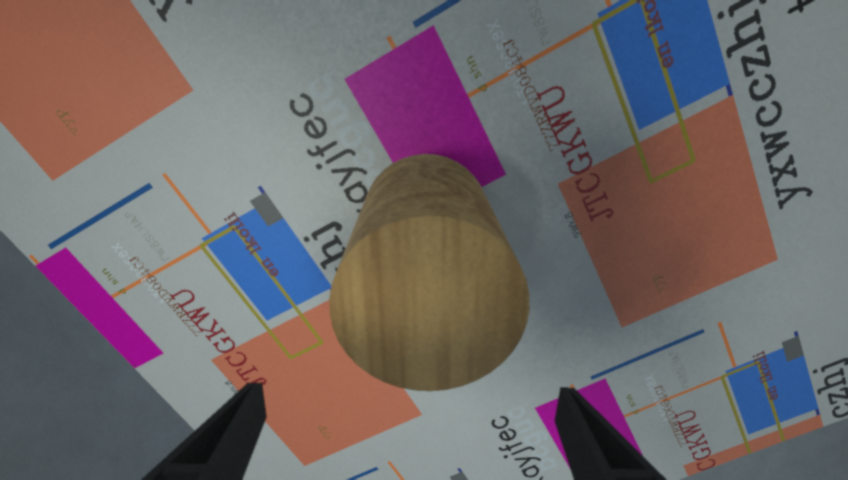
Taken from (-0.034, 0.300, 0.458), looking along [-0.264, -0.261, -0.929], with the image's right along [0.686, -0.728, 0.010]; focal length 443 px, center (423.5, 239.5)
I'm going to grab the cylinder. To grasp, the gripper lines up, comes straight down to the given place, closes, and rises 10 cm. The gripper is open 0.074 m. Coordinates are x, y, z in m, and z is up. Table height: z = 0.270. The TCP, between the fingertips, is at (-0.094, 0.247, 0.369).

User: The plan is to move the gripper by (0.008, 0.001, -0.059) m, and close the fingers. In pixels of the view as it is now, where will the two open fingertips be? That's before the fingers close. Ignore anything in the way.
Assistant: (327, 274) and (526, 278)

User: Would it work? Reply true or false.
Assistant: true

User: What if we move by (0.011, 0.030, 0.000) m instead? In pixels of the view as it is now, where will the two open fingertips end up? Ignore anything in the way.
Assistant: (185, 298) and (509, 304)

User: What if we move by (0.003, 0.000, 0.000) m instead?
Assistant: (272, 392) and (567, 396)

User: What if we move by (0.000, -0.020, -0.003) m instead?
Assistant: (330, 432) and (601, 435)

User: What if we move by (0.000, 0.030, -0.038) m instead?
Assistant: (226, 262) and (461, 267)
